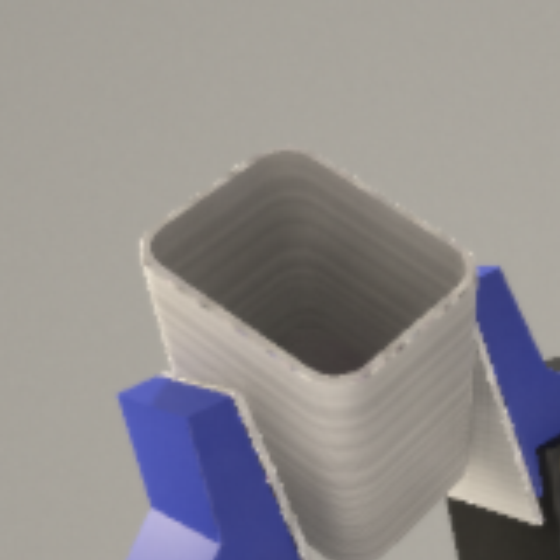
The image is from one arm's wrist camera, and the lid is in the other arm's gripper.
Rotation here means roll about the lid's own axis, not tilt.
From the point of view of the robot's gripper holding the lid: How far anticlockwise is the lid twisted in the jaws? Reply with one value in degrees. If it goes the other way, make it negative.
-13
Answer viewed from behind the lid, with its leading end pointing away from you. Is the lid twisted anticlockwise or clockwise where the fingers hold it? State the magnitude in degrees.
13° clockwise
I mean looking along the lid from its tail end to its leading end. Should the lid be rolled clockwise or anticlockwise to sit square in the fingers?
Anticlockwise
